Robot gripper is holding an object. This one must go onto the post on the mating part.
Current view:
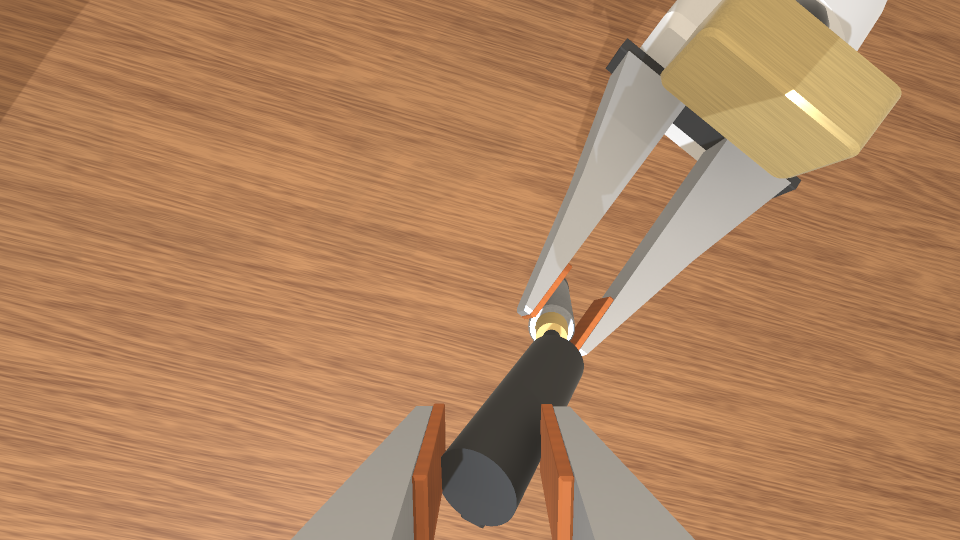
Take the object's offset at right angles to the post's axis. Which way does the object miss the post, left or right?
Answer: right

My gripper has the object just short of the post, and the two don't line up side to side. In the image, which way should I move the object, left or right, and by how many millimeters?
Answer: Left, 1 mm

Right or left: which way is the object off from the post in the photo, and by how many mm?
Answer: Right, 1 mm

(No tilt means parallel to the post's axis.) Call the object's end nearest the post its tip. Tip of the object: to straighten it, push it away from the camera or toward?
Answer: Away

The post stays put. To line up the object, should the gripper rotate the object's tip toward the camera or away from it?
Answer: Rotate the tip 6° away from the camera.

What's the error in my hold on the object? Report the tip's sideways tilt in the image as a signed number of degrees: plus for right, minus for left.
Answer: 17°

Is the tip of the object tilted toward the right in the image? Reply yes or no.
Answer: yes

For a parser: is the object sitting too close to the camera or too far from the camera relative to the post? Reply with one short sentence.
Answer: It is too close to the camera.

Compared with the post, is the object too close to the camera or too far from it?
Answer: Too close
